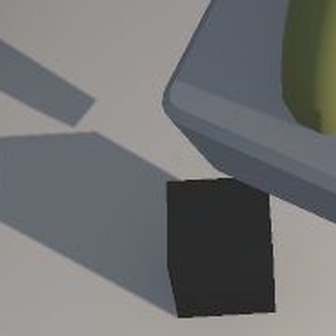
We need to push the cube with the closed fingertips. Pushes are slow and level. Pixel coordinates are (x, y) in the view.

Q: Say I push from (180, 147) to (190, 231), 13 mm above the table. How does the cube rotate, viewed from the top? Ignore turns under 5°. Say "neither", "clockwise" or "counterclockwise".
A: counterclockwise
